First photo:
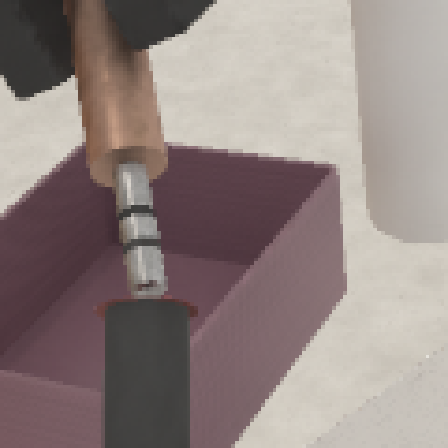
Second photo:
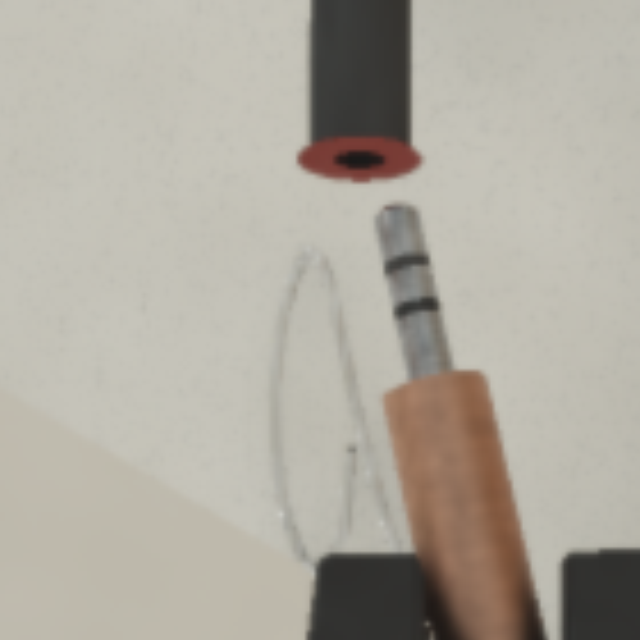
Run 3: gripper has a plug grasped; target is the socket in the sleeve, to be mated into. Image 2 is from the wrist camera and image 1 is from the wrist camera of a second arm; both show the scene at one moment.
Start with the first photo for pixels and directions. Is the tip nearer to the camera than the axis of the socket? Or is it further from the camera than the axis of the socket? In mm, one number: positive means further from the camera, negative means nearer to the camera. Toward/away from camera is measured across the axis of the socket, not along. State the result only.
3.8
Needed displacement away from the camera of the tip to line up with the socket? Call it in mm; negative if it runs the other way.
-3.8
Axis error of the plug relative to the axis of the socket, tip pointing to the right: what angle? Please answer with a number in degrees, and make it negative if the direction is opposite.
8
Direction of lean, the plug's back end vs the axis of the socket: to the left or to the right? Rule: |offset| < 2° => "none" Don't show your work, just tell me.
Left
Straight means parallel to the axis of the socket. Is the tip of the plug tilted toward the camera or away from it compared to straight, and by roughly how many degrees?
Toward the camera, 9°
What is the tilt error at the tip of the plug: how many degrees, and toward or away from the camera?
9° toward the camera
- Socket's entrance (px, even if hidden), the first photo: (146, 311)
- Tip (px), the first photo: (149, 294)
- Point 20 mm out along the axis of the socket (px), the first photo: (146, 110)
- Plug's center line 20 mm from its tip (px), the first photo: (120, 116)
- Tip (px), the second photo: (394, 209)
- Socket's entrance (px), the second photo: (359, 159)
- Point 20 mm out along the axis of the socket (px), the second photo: (357, 425)
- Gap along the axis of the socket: 2.9 mm
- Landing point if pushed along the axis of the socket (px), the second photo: (394, 172)
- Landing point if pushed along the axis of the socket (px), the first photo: (149, 323)
